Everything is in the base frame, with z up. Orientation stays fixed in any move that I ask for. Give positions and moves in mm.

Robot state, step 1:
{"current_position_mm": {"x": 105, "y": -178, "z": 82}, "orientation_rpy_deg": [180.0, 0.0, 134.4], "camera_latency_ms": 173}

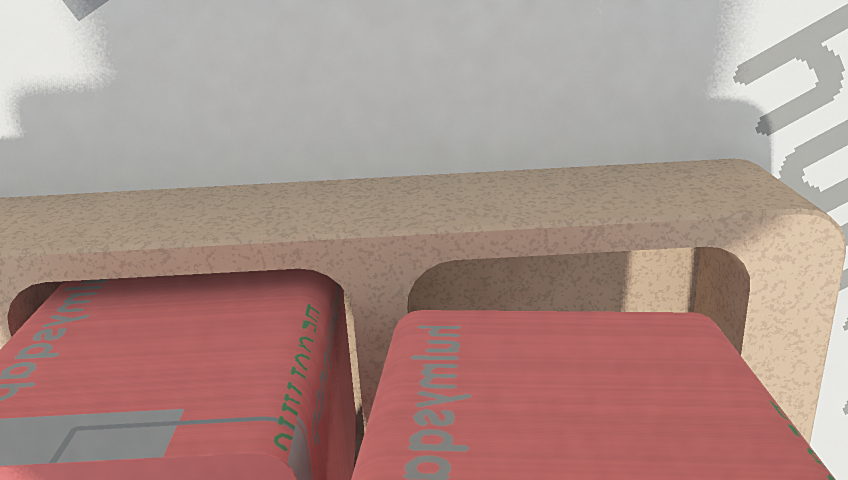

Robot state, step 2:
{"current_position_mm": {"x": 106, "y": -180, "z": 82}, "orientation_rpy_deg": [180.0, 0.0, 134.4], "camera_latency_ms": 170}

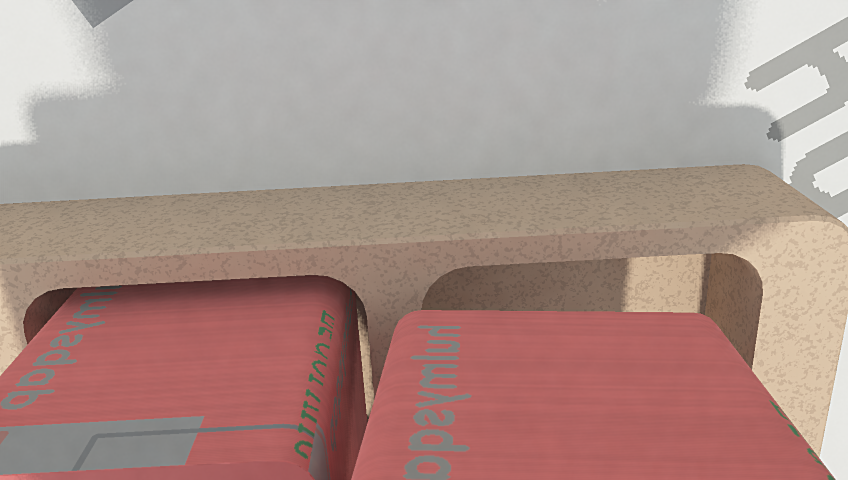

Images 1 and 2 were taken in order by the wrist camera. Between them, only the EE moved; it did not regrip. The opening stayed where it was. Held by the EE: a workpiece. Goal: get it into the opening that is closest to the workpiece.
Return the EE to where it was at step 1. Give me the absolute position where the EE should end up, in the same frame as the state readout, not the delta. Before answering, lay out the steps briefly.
Now at {"x": 106, "y": -180, "z": 82}
Move by {"x": -1, "y": 2, "z": 0}
x: 106 - 1 = 105
y: -180 + 2 = -178
z: 82 + 0 = 82
=> {"x": 105, "y": -178, "z": 82}
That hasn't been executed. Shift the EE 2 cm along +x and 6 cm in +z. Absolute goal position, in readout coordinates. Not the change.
{"x": 126, "y": -180, "z": 142}
